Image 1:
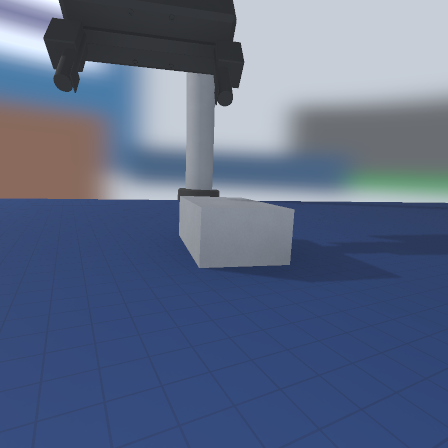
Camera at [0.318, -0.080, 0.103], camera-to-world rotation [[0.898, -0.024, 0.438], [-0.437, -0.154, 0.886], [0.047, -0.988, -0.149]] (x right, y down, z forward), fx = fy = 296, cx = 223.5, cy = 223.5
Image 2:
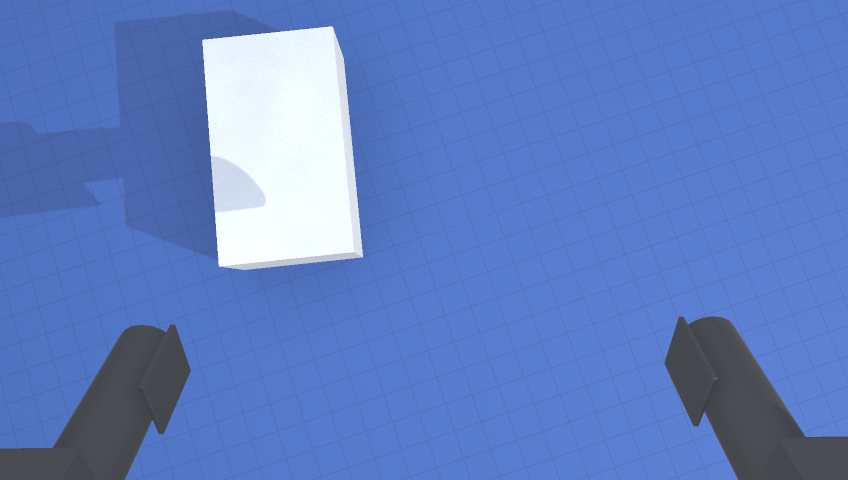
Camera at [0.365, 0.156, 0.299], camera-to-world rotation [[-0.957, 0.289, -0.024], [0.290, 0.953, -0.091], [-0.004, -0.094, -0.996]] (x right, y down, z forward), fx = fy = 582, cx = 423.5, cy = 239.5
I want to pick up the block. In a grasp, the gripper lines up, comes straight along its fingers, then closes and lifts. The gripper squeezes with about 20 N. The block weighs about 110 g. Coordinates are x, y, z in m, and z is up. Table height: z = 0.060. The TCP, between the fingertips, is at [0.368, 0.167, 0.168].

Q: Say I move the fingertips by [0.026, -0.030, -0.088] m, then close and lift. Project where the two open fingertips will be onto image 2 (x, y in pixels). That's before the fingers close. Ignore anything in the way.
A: [192, 269] and [480, 265]

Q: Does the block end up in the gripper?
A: No

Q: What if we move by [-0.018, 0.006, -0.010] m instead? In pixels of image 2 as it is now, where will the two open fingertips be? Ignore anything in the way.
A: [281, 344] and [734, 337]

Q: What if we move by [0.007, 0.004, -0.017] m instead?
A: [186, 365] and [619, 358]

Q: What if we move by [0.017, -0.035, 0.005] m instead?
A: [59, 217] and [553, 209]

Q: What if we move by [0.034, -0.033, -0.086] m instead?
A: [167, 267] and [457, 263]

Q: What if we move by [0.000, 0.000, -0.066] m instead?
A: [265, 329] and [588, 325]

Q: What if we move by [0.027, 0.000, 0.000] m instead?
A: [63, 384] and [552, 376]

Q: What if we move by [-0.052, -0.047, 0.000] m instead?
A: [347, 85] and [815, 78]

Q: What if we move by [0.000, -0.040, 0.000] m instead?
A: [139, 176] and [612, 169]
